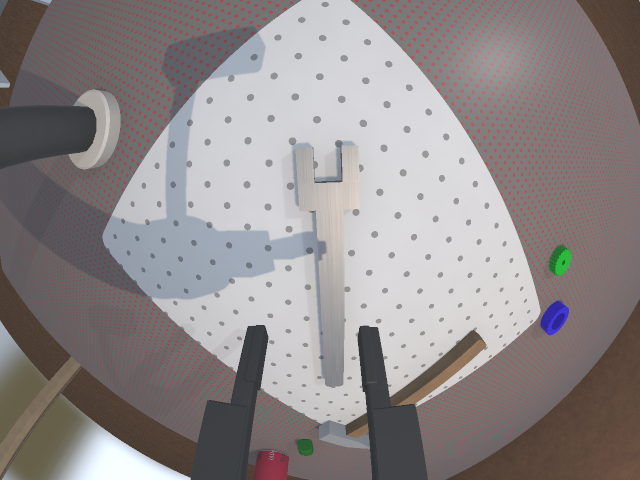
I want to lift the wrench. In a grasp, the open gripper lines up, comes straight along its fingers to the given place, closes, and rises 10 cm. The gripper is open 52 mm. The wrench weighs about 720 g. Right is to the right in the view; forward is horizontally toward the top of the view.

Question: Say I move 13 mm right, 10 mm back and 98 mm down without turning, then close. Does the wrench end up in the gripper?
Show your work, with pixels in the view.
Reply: Open fingertips: (302, 271) and (358, 271)
Their height above the table: 6 mm
Way in: clear.
The fingers overlap it by 9 mm from their tips.
Width at the pads: 22 mm
Once gripped, the pads press on it head-on.
Weight: about 720 g
Center of mass: (331, 282)
The pads can hold that.
Answer: Yes

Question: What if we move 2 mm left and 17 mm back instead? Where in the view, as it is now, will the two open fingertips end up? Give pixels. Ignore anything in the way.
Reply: (267, 352) and (352, 353)

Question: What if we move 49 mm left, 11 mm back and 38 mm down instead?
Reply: (215, 306) and (282, 309)
